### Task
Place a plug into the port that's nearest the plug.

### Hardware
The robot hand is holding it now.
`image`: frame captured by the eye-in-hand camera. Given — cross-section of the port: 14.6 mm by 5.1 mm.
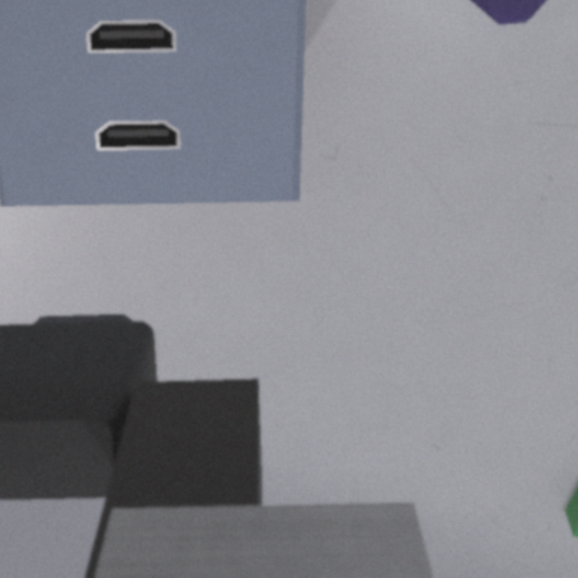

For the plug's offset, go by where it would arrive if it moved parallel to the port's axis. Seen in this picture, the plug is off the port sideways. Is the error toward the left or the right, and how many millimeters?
Toward the left, 1 mm
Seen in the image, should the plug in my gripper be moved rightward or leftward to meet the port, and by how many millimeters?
Rightward, 1 mm
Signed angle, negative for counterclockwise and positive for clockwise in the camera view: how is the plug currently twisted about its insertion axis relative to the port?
-2°
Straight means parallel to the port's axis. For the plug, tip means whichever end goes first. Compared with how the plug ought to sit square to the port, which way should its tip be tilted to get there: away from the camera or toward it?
Toward it
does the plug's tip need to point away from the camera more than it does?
no
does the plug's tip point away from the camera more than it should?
yes
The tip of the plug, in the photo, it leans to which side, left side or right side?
right
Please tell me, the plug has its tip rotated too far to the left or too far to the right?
Too far to the right.
